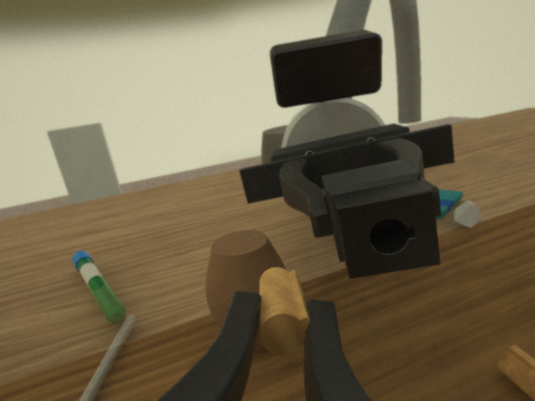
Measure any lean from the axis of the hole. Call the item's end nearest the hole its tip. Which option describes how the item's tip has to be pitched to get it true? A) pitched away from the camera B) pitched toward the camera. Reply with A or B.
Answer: B
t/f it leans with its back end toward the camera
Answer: true
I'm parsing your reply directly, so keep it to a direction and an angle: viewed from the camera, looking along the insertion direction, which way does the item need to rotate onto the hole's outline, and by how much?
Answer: clockwise 14°
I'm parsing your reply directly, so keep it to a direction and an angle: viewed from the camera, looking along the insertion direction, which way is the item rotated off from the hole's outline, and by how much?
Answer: counterclockwise 14°
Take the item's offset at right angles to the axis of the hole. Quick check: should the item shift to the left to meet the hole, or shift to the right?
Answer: It should shift to the right.
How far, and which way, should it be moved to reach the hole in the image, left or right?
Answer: 34 mm right
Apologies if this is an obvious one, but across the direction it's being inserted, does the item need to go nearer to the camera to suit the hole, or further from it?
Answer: nearer
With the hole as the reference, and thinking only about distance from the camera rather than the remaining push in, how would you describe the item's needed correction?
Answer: Closer to the camera
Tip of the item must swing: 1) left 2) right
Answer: 2
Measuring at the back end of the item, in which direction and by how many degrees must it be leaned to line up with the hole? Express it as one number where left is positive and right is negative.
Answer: +8°
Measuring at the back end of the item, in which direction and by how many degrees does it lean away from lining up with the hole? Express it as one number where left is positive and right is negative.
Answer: -8°
